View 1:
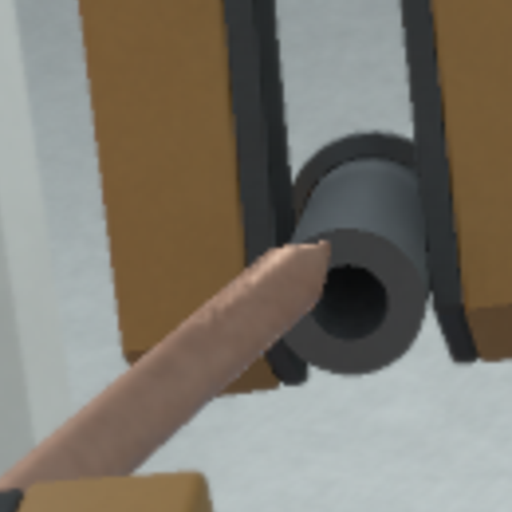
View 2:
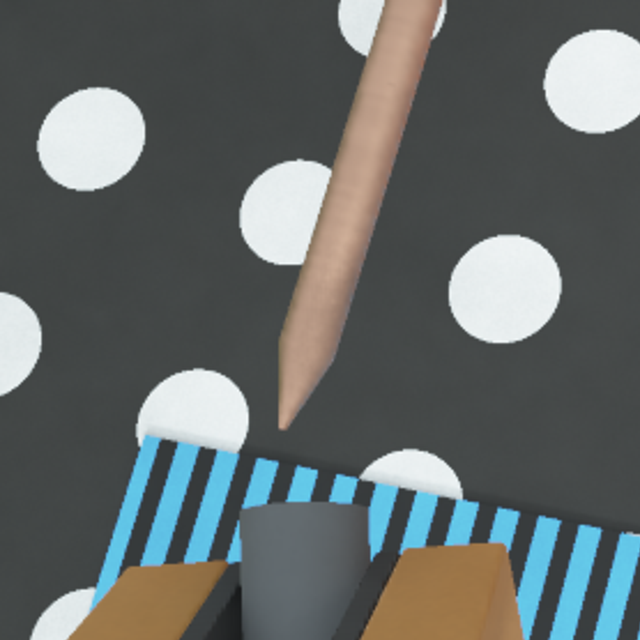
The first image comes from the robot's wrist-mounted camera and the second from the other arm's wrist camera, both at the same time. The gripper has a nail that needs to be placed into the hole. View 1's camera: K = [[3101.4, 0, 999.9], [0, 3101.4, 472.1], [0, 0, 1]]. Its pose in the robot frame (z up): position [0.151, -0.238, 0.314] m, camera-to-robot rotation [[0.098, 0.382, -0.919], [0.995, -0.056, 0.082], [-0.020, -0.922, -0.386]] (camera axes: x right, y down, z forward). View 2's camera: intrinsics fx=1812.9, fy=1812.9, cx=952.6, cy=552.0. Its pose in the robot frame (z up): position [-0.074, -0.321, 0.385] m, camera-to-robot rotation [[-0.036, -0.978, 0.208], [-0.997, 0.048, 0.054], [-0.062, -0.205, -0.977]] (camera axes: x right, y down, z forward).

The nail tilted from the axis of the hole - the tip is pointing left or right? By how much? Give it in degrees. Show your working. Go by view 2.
Tip at (282, 428)
30 mm back along its center line: (391, 74)
If it were straight, that would be at (271, 53)
The difference has a component of 119.4 px right
At about 13.35 px/mm, that's 119.4 / 13.35 = 8.9 mm
Its rear end leans asin(8.9 / 30) = 17° that way, so its tip points left
Answer: left, 17°

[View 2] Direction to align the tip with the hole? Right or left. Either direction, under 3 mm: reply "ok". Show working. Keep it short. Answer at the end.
Tip at (282, 428), hole at (304, 511)
Gap along the axis ≈ 5.7 mm
Pushed straight in, it lands at (284, 502)
Its miss has a component of 20.3 px left
Scale that way ≈ 13.66 px/mm
Offset = 20.3 / 13.66 = 1.5 mm
Answer: ok

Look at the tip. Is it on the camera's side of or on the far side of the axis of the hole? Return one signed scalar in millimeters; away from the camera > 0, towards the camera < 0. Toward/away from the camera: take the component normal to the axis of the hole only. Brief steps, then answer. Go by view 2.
View 2: tip at (282, 428), hole at (304, 511)
View 1: tip at (326, 247), hole at (349, 302)
Let g be the gap along the axis, d the offset away from view 2's camera, and s the offset to the right in view 2
s ≈ -1.5 mm
In view 2 it looks 6.4 mm out along the axis: 0.99 g - 0.15 d = 6.4
In view 1 it looks -2.8 mm out along the axis: 0.25 g + 0.68 d + 0.69 s = -2.8
Solving: g = 5.8 mm, d = -4.7 mm
Answer: -4.7
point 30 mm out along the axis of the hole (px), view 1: (306, 432)
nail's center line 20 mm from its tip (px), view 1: (197, 361)
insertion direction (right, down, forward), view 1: [-0.12, -0.29, 0.95]
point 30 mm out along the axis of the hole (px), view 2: (294, 145)
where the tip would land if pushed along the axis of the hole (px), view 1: (334, 227)
